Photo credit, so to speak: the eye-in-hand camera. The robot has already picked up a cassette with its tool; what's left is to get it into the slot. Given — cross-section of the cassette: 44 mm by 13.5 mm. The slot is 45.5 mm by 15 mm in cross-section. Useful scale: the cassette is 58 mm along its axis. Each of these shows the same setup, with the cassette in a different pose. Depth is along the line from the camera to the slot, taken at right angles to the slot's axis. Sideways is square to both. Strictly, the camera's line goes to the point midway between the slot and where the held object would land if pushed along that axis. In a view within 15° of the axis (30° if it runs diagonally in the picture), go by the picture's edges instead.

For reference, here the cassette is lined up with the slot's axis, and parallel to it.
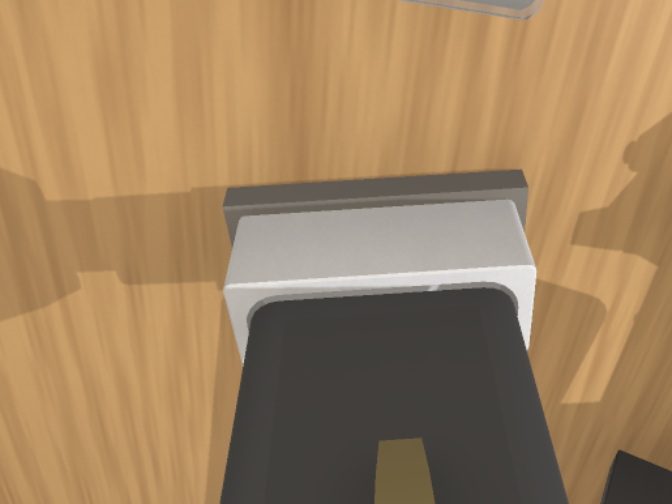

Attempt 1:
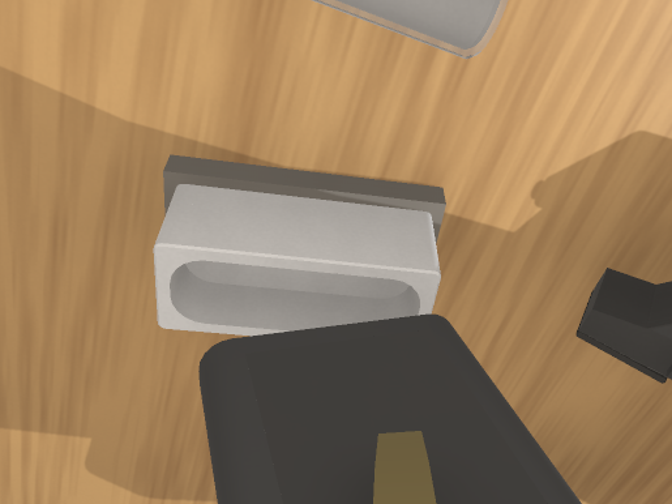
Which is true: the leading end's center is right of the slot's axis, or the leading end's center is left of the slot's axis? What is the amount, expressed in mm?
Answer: 6.8 mm right
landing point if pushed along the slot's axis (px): (334, 305)

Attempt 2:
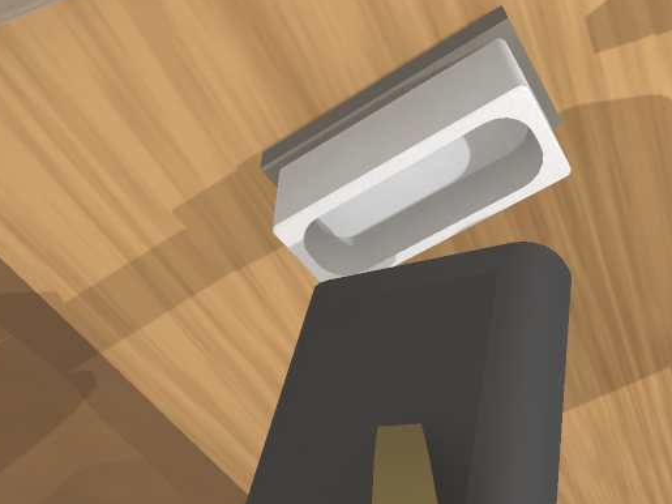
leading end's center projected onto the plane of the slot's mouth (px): (421, 217)

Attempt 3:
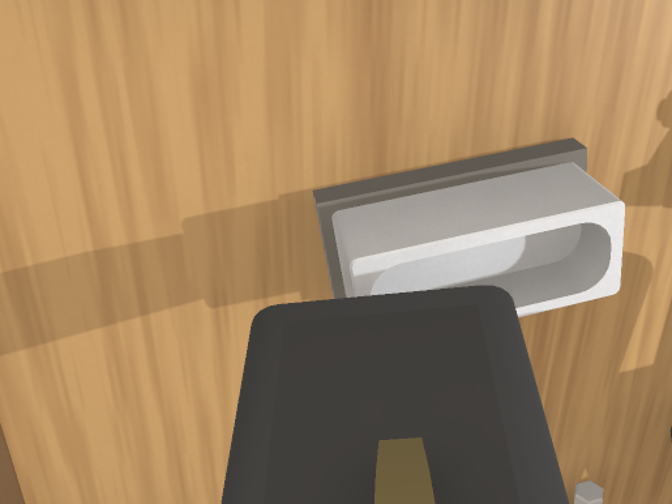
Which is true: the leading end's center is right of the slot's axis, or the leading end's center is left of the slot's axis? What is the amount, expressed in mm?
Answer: 20.6 mm left
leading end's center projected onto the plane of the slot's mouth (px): (377, 306)

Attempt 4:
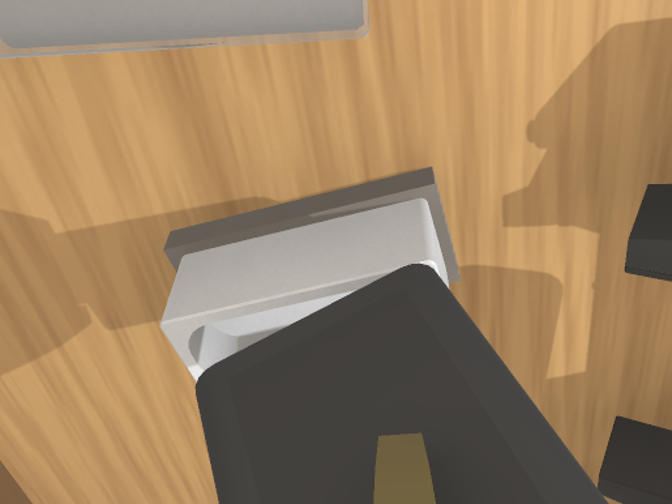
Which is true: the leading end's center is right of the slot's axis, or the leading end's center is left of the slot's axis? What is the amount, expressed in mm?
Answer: 2.1 mm right
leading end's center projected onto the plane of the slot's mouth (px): (325, 306)

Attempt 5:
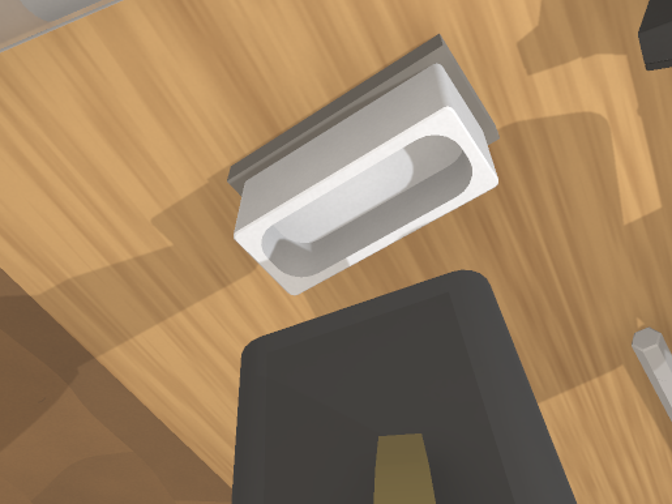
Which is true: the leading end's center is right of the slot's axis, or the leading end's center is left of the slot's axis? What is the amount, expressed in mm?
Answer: 0.0 mm
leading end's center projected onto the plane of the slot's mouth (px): (364, 233)

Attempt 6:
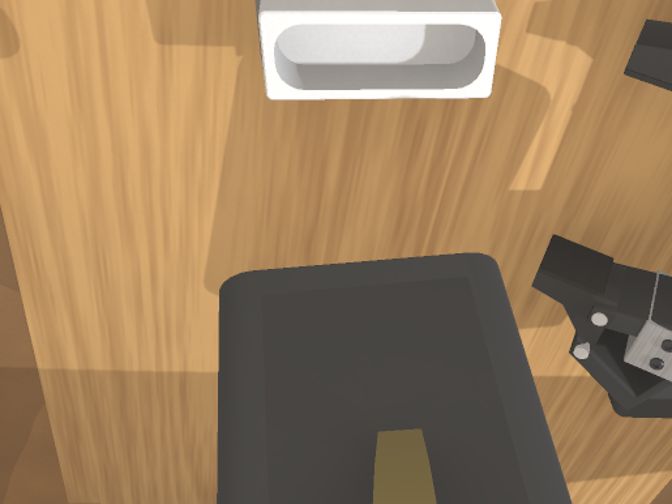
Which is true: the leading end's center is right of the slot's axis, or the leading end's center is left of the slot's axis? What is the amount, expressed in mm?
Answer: 8.0 mm left
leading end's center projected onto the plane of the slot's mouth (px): (348, 93)

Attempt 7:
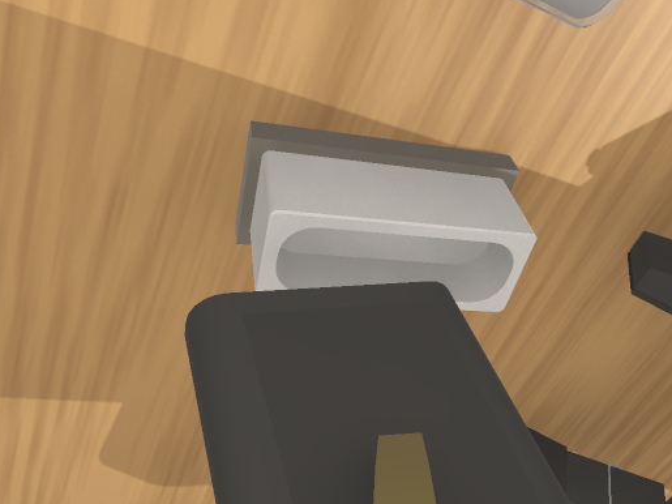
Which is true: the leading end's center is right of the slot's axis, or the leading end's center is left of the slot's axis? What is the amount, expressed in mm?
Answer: 14.5 mm left
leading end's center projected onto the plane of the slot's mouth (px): (315, 259)
